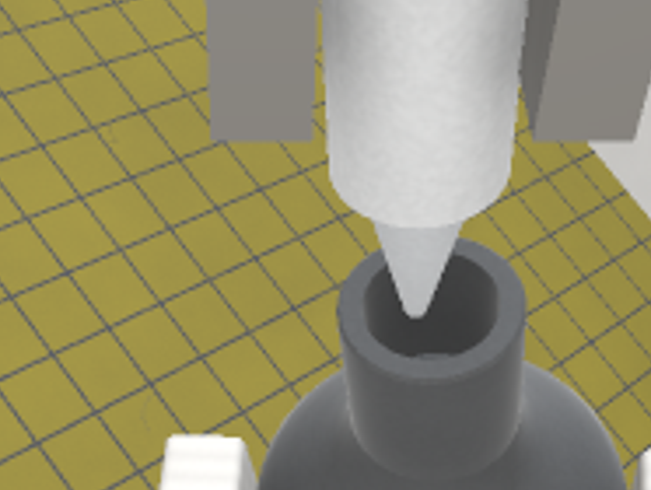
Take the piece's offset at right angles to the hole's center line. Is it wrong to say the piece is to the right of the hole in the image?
Yes
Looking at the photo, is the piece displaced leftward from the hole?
Yes
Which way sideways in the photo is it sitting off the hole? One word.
left
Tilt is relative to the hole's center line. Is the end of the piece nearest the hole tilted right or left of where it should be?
left
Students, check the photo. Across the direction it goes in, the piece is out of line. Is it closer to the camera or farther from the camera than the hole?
Closer
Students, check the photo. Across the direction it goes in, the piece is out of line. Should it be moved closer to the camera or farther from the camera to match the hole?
Farther
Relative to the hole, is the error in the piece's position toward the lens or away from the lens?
Toward the lens
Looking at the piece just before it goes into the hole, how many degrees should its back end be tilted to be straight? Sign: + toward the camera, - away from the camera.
+3°
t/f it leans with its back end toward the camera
false
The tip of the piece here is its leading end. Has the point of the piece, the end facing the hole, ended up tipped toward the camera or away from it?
Toward the camera
